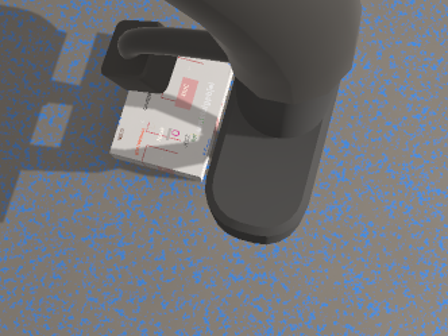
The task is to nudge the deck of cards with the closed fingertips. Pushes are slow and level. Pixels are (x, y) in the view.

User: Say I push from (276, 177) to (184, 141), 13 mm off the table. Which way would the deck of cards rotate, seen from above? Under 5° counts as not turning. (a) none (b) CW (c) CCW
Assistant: b
